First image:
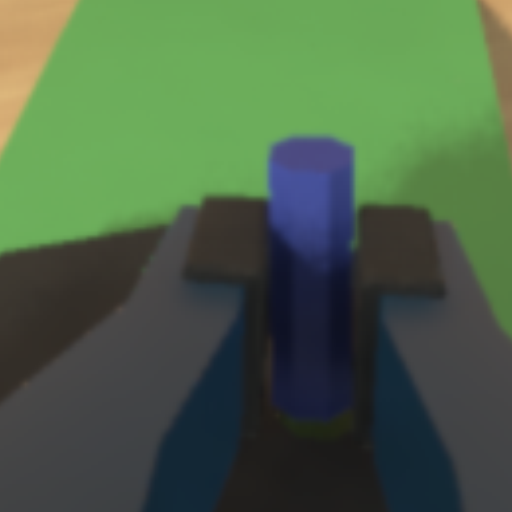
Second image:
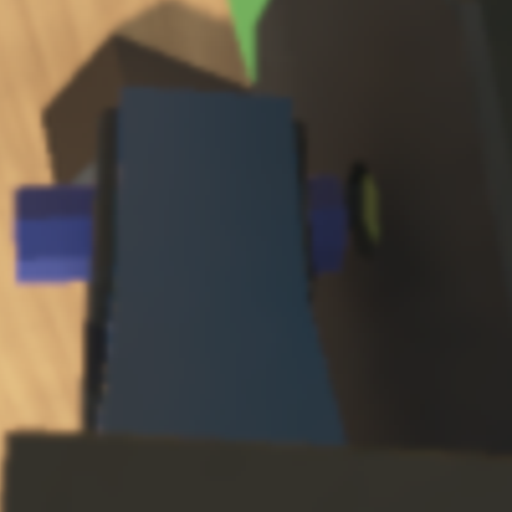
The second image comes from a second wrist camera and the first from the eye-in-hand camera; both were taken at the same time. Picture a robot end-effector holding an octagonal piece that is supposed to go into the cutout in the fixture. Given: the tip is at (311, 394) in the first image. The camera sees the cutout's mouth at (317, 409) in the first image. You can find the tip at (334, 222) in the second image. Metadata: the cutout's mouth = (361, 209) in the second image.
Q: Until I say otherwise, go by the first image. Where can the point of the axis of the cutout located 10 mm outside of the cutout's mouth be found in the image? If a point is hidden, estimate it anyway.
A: (320, 328)
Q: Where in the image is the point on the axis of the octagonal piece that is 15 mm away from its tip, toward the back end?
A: (311, 260)
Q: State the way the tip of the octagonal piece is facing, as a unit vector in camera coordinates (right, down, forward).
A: [0.04, 0.95, 0.32]
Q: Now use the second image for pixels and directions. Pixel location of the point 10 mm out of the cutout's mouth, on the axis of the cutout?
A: (242, 220)
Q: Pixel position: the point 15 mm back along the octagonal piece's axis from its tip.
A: (151, 229)
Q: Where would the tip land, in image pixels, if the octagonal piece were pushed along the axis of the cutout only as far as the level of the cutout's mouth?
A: (362, 220)
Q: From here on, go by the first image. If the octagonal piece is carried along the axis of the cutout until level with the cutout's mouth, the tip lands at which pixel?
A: (311, 413)
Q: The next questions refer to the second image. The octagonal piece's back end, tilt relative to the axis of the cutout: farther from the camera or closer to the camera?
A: farther
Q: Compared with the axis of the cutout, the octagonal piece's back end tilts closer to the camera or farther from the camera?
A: farther
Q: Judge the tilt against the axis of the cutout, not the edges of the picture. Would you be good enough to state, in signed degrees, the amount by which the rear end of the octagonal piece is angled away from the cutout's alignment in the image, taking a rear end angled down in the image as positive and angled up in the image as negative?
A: -3°
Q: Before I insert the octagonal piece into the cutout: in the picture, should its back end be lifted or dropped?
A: Dropped
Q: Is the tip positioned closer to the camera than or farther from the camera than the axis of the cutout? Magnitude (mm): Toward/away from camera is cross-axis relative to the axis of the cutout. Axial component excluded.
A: 0.1 mm farther
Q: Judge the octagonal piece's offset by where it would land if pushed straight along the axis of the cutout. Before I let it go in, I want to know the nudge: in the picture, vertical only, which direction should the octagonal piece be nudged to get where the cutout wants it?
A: Up
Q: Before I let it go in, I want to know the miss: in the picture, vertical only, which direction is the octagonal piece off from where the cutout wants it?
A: Down
